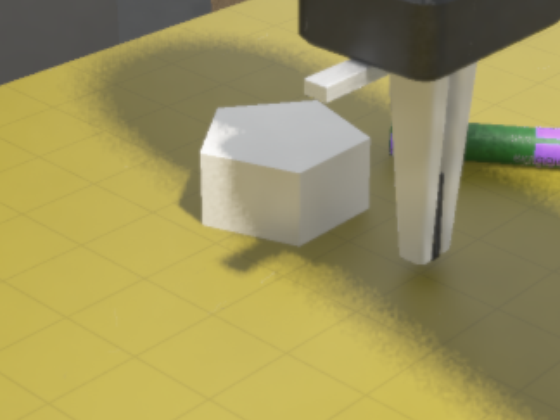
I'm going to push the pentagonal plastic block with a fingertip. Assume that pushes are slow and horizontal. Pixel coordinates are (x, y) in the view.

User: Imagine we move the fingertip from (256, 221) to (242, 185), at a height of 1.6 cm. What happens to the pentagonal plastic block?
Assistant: It slides, and turns clockwise by about 20° (seen from above).
